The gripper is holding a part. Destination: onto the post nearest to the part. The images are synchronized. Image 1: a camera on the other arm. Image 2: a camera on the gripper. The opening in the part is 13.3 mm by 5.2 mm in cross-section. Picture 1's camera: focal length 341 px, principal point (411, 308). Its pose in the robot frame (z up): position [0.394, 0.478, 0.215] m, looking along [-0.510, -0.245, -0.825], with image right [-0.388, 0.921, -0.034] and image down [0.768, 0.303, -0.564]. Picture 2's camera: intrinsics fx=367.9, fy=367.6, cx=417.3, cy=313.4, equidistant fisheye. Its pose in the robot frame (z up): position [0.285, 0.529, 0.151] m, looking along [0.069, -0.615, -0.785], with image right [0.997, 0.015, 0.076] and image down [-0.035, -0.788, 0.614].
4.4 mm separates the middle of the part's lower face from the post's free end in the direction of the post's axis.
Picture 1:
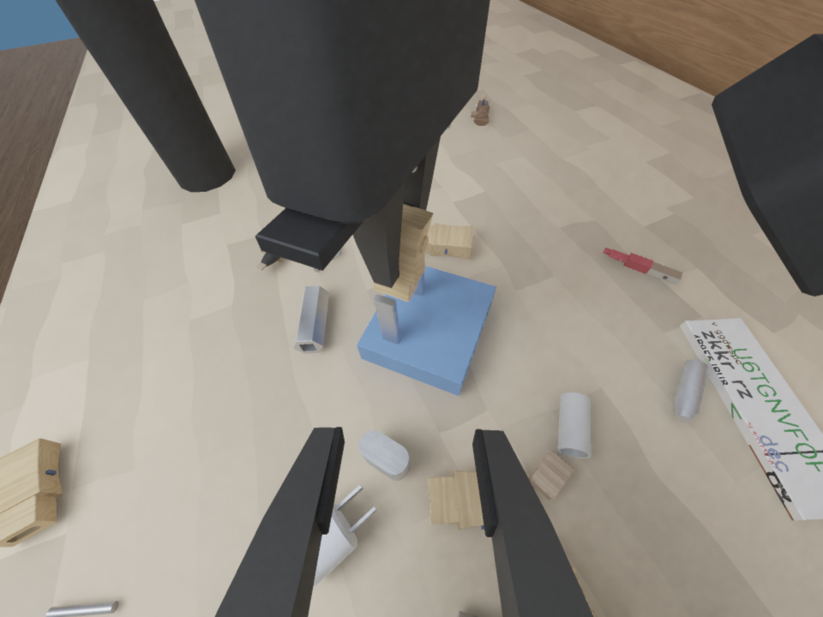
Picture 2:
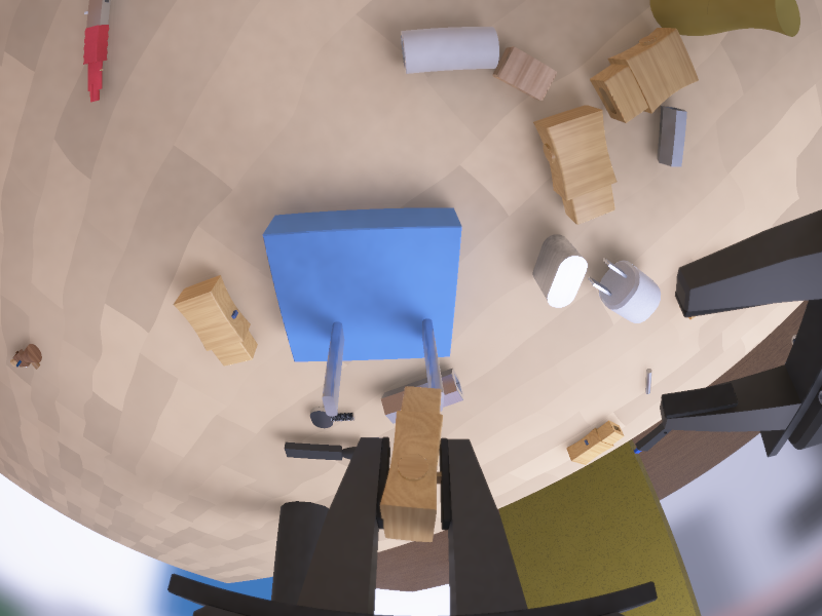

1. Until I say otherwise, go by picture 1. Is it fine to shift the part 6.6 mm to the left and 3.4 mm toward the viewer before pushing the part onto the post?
Not yet. Tilt the part's tail end 7.7 deg to the left and 6.7 deg toward the viewer, pivoting on its leading end. Then make that move, and push it straight on.
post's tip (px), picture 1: (384, 300)
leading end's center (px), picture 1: (395, 288)
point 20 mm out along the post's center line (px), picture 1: (380, 276)
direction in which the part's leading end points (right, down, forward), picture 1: [-0.08, 0.67, 0.74]
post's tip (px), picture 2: (437, 402)
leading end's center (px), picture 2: (422, 406)
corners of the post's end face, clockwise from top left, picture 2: (432, 392), (444, 391), (442, 412), (431, 412)
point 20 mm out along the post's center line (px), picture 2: (444, 446)
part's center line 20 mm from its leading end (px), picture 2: (417, 451)
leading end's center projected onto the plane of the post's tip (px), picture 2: (421, 397)
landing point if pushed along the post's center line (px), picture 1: (395, 293)

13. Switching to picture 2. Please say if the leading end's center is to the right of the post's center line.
no

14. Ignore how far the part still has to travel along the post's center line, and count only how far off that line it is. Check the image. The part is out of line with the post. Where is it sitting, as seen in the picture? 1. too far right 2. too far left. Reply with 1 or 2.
2
